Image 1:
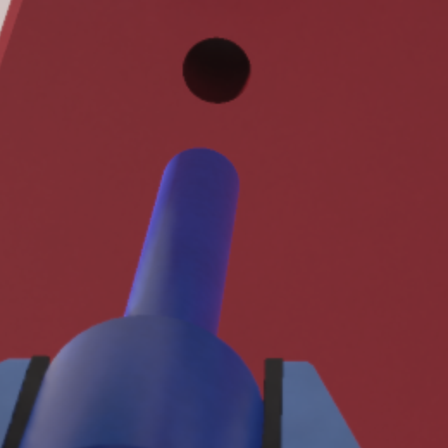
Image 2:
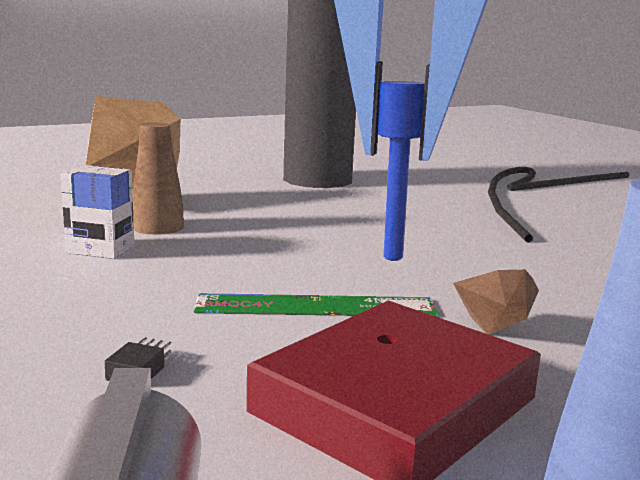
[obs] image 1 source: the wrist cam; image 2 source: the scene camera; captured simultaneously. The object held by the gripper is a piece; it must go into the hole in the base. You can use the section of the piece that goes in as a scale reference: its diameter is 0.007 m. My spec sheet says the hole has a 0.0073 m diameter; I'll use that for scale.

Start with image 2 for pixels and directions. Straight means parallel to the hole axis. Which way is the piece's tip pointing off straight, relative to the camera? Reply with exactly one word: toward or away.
toward
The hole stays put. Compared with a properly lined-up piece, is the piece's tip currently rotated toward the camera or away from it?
The tip is rotated 2° toward the camera.
